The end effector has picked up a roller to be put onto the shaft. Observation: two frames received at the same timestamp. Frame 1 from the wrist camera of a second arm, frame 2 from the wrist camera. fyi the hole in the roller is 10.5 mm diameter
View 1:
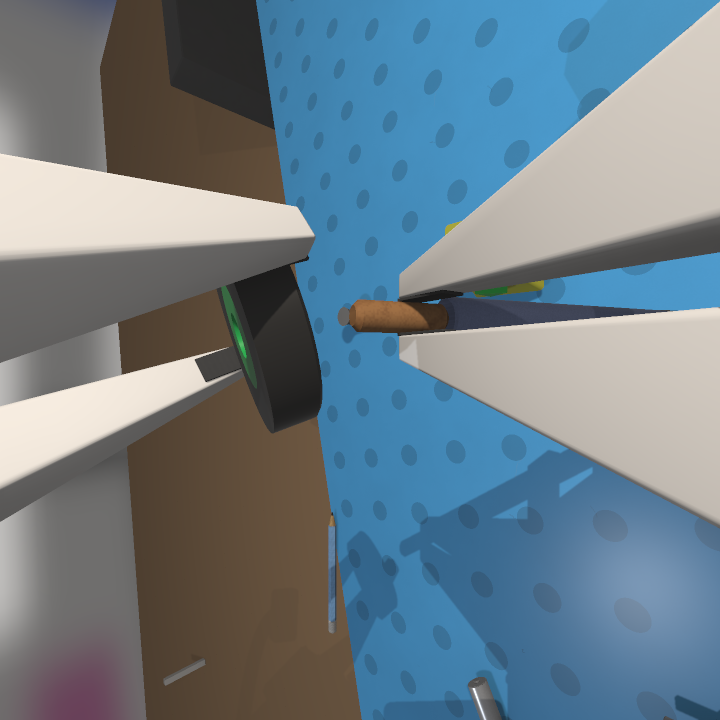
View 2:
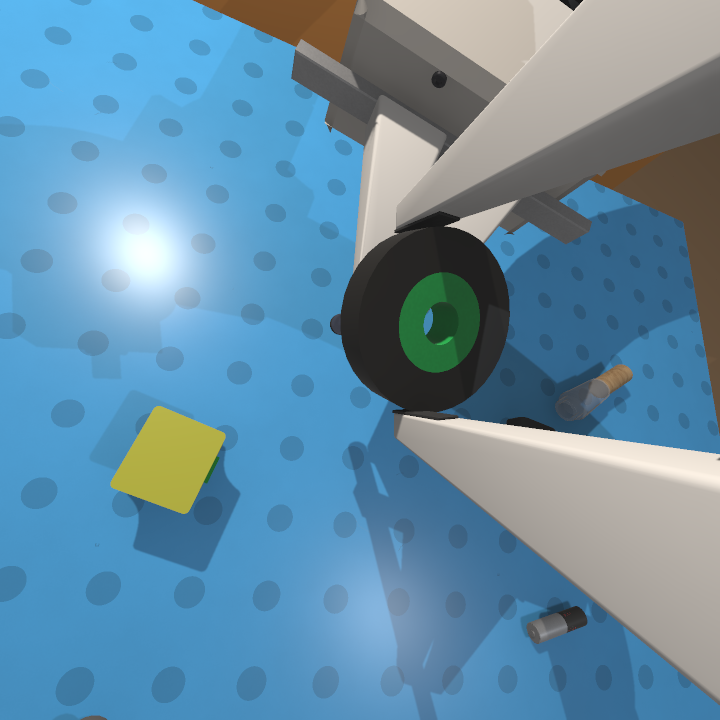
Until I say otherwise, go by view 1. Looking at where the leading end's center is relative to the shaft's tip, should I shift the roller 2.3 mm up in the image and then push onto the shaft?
Not yet. Swing the roller's tail end 17 deg up in the image and 3 deg away from the camera, pivoting on its leading end. Then make that move, and guide it straight on.

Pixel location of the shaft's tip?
(352, 315)

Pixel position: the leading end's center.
(284, 323)

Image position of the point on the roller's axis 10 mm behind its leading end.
(240, 335)

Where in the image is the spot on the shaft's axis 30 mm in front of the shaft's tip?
(222, 310)

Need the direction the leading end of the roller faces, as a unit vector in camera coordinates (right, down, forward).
[0.89, -0.30, 0.35]

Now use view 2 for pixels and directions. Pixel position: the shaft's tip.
(391, 318)

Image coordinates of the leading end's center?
(416, 319)

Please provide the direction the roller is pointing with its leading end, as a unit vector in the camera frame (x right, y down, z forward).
[-0.45, -0.18, 0.88]

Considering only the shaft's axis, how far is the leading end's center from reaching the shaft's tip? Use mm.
16.6 mm

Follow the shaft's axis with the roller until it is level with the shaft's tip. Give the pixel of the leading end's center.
(399, 320)

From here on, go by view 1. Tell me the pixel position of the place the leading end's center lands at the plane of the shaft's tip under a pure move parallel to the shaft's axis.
(353, 325)

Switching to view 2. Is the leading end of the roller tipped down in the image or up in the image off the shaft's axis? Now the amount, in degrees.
Up, 8 deg

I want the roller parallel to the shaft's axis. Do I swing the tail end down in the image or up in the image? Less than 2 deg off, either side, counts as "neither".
Up
